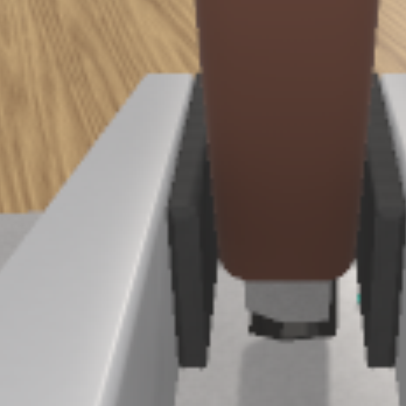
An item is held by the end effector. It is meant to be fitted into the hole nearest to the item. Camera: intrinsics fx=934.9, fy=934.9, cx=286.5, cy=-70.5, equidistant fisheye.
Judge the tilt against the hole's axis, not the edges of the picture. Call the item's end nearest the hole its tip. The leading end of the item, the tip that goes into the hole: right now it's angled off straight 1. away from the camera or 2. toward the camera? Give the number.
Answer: 1
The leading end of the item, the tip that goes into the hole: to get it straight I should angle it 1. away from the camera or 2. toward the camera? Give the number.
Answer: 2
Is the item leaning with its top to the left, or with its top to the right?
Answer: Top to the right
